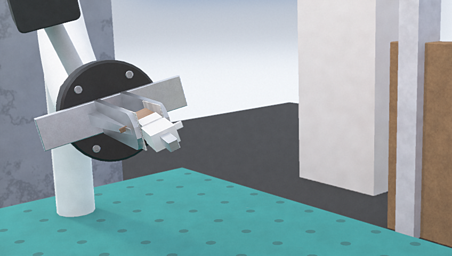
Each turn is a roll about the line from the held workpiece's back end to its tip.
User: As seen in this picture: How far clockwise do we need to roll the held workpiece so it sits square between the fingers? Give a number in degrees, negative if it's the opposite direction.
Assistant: +7
